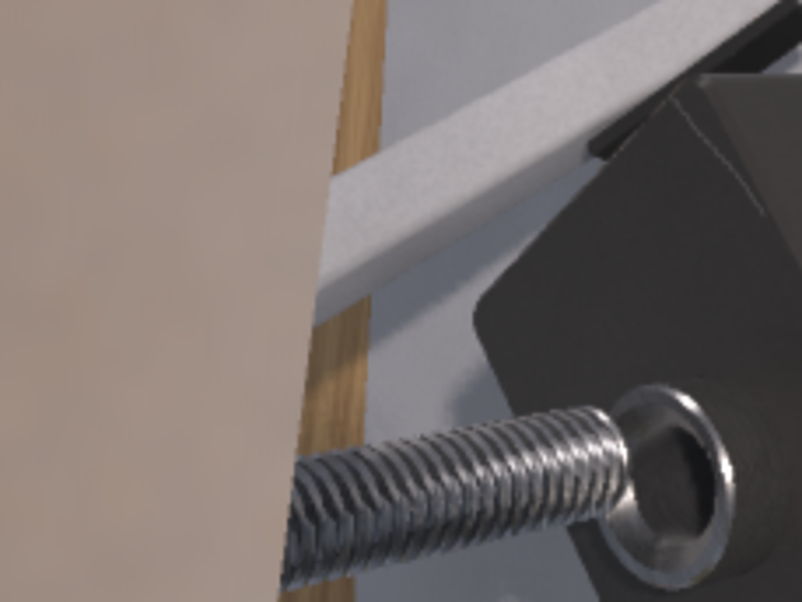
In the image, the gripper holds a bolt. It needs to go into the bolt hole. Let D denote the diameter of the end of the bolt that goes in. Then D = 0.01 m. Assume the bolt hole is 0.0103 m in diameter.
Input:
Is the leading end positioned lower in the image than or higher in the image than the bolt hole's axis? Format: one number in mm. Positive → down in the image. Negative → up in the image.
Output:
-3

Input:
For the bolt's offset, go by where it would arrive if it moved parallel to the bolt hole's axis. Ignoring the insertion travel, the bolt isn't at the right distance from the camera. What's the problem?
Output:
It's too far from the camera.

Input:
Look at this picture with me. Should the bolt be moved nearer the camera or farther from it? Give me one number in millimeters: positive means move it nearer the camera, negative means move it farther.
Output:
+7 mm

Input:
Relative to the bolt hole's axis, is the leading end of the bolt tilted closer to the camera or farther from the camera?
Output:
Farther

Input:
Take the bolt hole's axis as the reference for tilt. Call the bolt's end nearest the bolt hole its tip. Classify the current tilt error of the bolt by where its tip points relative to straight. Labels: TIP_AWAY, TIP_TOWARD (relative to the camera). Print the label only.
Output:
TIP_AWAY

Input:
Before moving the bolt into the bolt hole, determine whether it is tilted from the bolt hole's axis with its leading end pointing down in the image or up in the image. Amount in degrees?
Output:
1° up

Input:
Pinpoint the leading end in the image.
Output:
(592,460)

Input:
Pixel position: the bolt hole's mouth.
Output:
(656,487)

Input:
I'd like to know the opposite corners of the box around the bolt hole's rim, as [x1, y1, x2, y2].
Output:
[614, 427, 699, 548]

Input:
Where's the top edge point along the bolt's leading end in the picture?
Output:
(582,406)

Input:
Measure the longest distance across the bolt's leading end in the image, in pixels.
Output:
111

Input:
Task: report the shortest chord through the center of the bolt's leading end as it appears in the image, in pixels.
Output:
76

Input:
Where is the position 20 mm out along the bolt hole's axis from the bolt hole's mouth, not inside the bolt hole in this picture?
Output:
(473,522)

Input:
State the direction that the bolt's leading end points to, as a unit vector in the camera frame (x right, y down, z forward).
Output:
[0.69, -0.05, 0.72]

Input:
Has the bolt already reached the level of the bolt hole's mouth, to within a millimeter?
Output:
Yes

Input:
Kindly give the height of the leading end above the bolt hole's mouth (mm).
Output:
0

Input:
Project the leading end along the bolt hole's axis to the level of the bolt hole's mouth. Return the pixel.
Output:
(595,460)

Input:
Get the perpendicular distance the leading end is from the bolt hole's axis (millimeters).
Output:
8
